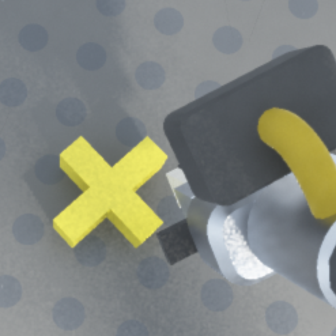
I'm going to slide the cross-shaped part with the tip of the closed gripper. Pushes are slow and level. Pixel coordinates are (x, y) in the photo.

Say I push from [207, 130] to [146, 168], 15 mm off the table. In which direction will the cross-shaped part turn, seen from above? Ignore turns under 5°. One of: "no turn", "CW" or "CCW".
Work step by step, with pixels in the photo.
In the photo, it goes mostly left.
The center of mass is at [109, 193].
The push's line passes through the center of mass.
Pushing left, through the center of mass, slides it with almost no turn.
Answer: no turn
